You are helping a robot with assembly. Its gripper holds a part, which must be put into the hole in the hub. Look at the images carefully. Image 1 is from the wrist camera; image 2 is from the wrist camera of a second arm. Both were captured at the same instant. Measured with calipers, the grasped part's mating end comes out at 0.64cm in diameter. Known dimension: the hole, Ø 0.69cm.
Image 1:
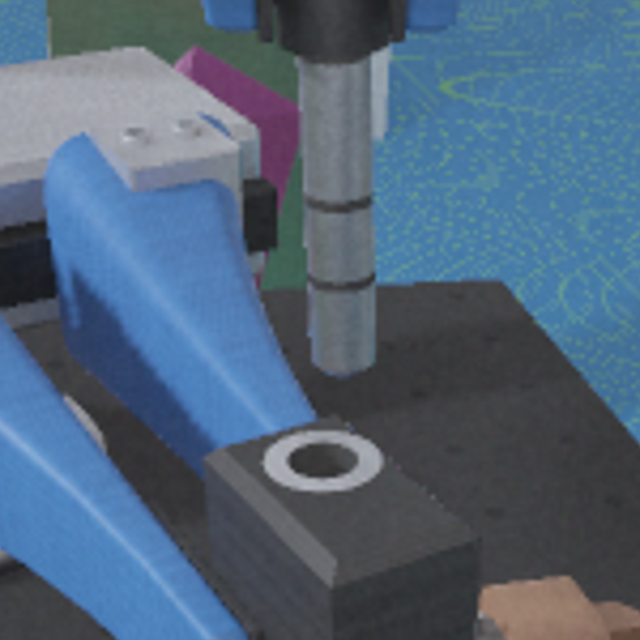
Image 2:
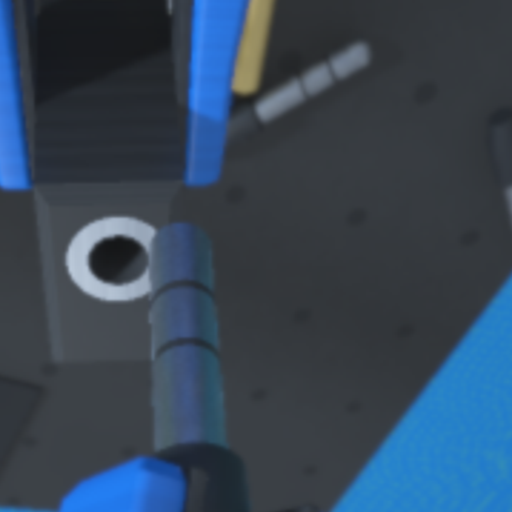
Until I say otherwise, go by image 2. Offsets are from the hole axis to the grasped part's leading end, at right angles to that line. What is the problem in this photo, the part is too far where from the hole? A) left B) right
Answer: B
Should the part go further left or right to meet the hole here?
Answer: left
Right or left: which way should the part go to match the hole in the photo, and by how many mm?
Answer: Left, 6.6 mm
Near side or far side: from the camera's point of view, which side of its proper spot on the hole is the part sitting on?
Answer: Near side
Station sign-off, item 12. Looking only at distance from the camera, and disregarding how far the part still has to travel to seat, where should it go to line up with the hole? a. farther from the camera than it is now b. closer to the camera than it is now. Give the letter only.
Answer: a
